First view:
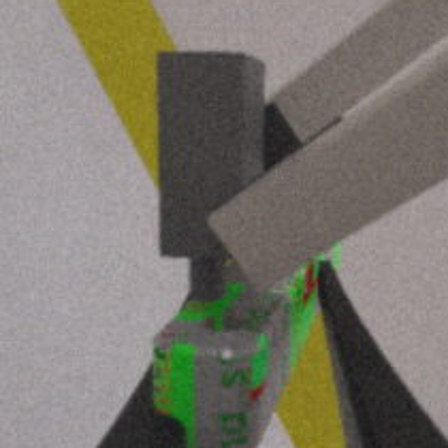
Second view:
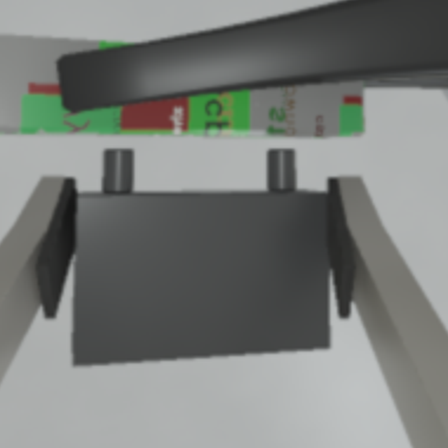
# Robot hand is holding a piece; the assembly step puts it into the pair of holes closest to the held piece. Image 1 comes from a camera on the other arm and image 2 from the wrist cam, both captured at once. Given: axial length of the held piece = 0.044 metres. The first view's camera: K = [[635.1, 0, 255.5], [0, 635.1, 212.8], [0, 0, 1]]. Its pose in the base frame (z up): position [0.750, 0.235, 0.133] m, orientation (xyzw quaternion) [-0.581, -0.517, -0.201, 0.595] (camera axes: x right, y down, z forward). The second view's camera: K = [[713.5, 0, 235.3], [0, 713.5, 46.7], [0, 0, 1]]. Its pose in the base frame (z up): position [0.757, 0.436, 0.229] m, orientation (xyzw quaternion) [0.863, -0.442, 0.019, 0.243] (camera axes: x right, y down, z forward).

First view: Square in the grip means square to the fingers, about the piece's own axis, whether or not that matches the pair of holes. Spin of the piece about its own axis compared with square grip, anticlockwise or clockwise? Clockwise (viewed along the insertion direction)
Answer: Clockwise
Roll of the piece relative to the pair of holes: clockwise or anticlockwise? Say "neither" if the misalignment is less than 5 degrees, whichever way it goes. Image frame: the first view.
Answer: Anticlockwise
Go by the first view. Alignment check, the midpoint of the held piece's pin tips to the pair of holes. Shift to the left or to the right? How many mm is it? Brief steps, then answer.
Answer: Leading end at (221, 266), pair of holes at (248, 289)
Gap along the axis ≈ 2.6 mm
Pushed straight in, it lands at (220, 278)
Its miss has a component of 27.9 px to the left
Scale that way ≈ 4.74 px/mm
Offset = 27.9 / 4.74 = 5.9 mm
Answer: 5.9 mm right
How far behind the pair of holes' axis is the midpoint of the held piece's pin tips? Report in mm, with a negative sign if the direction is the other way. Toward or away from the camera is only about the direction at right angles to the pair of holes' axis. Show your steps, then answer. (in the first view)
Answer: The first view: leading end at (221, 266), pair of holes at (248, 289)
The second view: leading end at (202, 148), pair of holes at (237, 136)
Let g be the gap along the axis, d the offset away from the first view's camera, and s the offset to the right in the first view
s ≈ -5.9 mm
In the first view it looks 4.8 mm out along the axis: 0.95 g + 0.32 d + 0.01 s = 4.8
In the second view it looks -8.1 mm across the axis (right is positive): -0.99 d + 0.14 s = -8.1
Solving: g = 2.6 mm, d = 7.3 mm
Answer: 7.3
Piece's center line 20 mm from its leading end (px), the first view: (221, 175)
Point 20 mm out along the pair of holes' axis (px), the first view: (250, 193)
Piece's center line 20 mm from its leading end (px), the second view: (201, 237)
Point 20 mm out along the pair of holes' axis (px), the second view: (237, 228)
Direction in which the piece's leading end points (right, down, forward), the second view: [0.00, -0.99, 0.15]
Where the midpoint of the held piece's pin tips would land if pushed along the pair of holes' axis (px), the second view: (202, 137)
